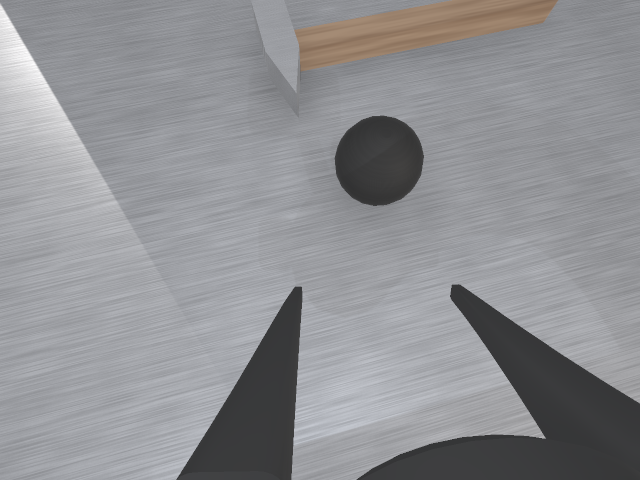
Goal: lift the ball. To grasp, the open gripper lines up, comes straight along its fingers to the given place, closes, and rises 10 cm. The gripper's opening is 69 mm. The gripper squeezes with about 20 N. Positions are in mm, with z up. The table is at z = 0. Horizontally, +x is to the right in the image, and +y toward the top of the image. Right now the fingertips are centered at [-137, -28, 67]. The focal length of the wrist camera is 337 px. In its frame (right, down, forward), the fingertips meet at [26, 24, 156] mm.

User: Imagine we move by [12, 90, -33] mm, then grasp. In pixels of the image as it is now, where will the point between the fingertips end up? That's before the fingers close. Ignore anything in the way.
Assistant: [378, 163]

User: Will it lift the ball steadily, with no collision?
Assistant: Yes

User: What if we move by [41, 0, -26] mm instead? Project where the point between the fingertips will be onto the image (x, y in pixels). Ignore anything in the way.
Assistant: [445, 301]

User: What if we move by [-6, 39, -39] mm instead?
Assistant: [353, 241]

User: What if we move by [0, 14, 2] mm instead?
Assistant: [375, 262]

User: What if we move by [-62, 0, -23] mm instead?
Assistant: [252, 300]
